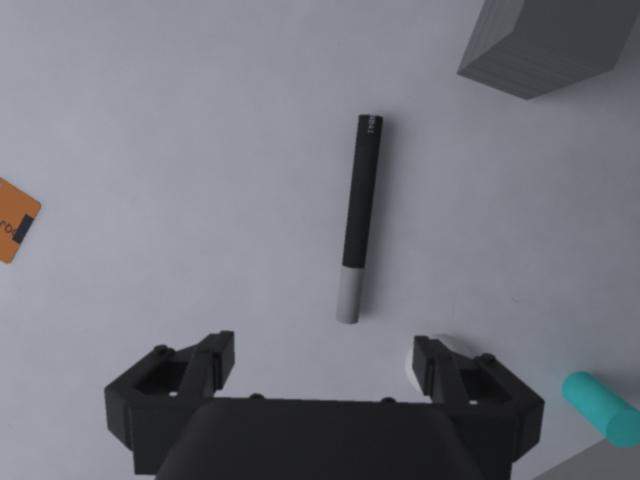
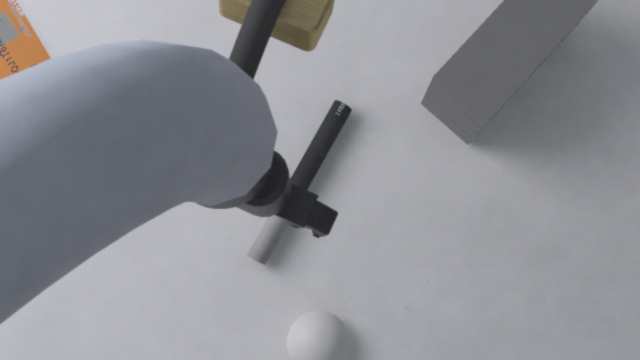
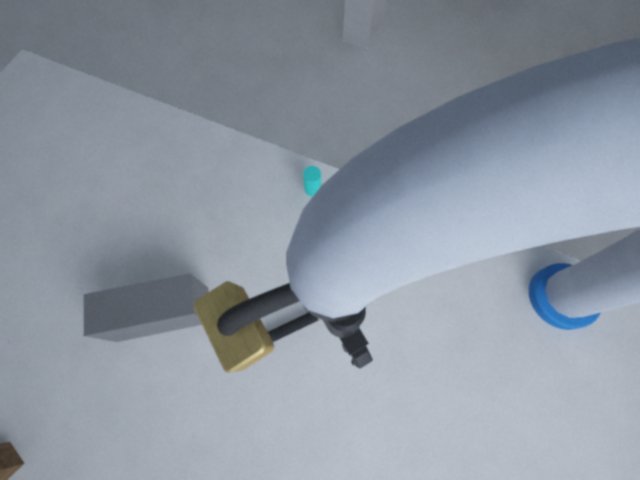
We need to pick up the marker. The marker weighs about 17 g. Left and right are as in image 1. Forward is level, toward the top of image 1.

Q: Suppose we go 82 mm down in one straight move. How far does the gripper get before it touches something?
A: All the way
